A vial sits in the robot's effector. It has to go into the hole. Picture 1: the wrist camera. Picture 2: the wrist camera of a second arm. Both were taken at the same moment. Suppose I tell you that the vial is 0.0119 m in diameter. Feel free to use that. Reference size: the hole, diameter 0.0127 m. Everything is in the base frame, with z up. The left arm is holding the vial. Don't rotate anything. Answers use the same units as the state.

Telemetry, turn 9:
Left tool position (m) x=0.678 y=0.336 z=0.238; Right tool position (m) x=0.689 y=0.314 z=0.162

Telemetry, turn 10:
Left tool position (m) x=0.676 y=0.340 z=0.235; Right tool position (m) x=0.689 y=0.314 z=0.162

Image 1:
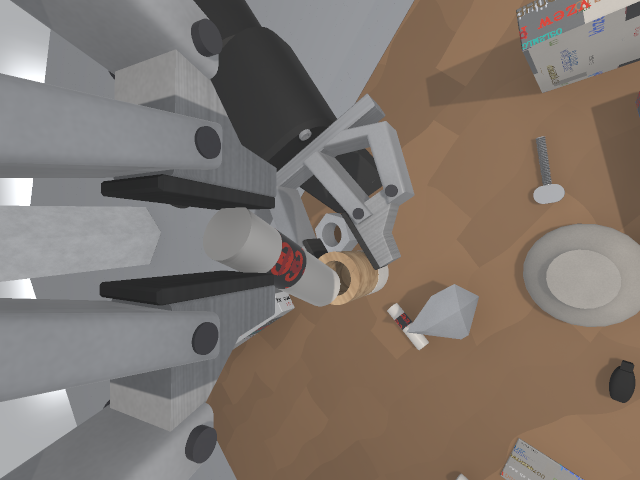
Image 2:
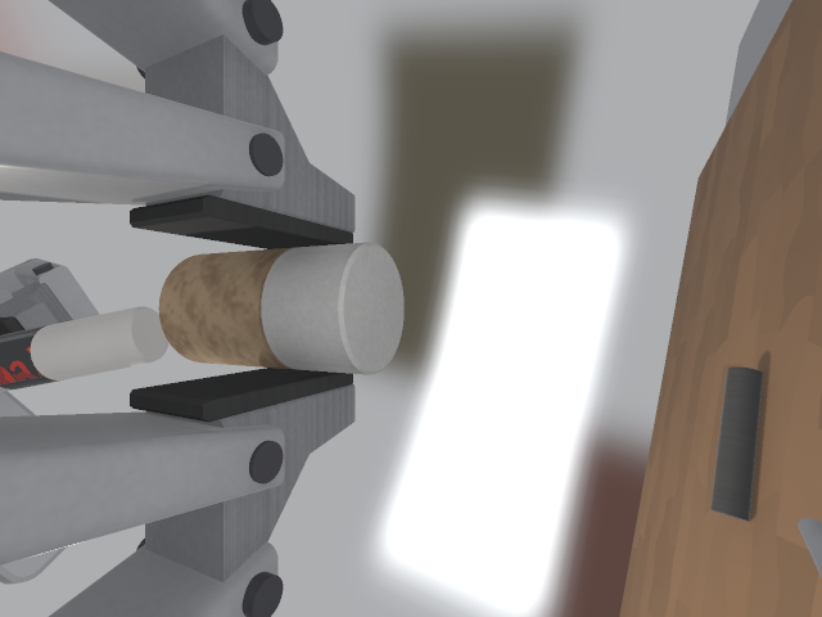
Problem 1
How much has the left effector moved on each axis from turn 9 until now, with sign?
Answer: x=-0.002 y=0.004 z=-0.003
